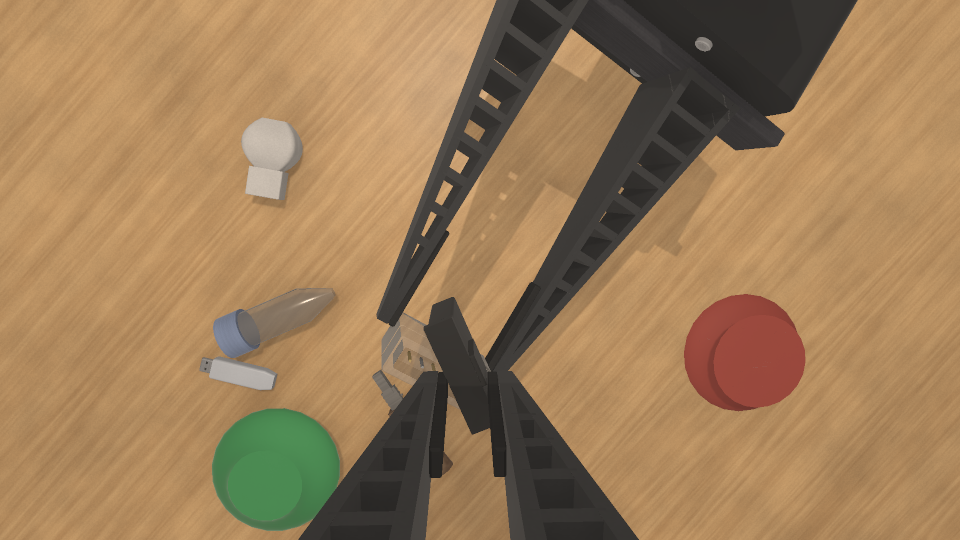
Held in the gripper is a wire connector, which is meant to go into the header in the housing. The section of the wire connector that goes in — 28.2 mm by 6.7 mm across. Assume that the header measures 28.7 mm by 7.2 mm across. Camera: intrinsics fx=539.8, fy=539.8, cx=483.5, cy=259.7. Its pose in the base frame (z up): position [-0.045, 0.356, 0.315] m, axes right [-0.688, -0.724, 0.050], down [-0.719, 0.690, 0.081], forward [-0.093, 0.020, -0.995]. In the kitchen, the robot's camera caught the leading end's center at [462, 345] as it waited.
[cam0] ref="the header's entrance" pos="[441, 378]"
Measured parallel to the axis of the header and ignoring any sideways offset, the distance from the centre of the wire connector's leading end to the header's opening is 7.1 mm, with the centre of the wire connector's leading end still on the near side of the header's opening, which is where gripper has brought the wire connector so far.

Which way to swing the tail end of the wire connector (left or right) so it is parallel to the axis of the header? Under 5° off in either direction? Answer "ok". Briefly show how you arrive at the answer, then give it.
Leading end at [462, 345]
20 mm back along its center line: [462, 376]
If it were straight, that would be at [474, 376]
The difference has a component of 12.2 px left
At about 4.18 px/mm, that's 12.2 / 4.18 = 2.9 mm
Its tail end leans asin(2.9 / 20) = 8° that way, so its leading end points right
=> right

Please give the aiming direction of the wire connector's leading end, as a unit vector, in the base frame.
[0.09, -0.11, -0.99]

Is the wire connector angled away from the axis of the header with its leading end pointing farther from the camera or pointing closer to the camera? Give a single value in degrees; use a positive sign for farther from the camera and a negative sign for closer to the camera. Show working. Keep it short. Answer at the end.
Leading end at [462, 345]
20 mm back along its center line: [462, 376]
If it were straight, that would be at [474, 376]
The difference has a component of 3.4 px closer to the camera
At about 3.8 px/mm, that's 3.4 / 3.8 = 0.9 mm
Its tail end leans asin(0.9 / 20) = 3° that way, so its leading end points farther from the camera
=> 3

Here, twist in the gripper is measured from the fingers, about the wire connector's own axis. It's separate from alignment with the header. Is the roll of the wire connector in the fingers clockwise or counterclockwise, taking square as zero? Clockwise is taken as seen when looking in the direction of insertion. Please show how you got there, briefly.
Across its leading end, its midline runs from [451, 349] to [474, 341]
Square in the fingers, that would run from [450, 345] to [474, 345]
So it's rolled about 23° counterclockwise
=> counterclockwise

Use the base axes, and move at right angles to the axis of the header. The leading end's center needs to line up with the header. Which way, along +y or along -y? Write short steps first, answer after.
Move right ≈ -8.6 mm, along [-0.45, -0.89, -0.09]
Move farther from the camera ≈ 10.9 mm, along [-0.87, 0.46, -0.17]
y: -8.6 × -0.89 + 10.9 × 0.46 = 12.7 mm
=> +y

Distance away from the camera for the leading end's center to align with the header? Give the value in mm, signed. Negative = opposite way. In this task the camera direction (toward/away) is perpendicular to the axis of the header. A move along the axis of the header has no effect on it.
10.9

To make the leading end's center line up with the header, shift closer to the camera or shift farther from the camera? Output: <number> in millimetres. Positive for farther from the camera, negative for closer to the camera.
10.9

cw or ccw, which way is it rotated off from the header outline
cw

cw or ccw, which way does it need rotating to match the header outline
ccw

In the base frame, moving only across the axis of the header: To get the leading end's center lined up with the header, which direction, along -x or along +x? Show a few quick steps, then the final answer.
Move right ≈ -8.6 mm, along [-0.45, -0.89, -0.09]
Move farther from the camera ≈ 10.9 mm, along [-0.87, 0.46, -0.17]
x: -8.6 × -0.45 + 10.9 × -0.87 = -5.6 mm
=> -x

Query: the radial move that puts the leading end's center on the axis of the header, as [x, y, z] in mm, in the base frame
[-5.7, 12.6, -1.1]
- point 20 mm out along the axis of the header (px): [449, 412]
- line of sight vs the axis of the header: 26°
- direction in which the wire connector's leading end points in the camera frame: [-0.03, -0.22, 0.98]
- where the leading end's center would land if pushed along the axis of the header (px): [459, 336]
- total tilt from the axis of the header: 9°
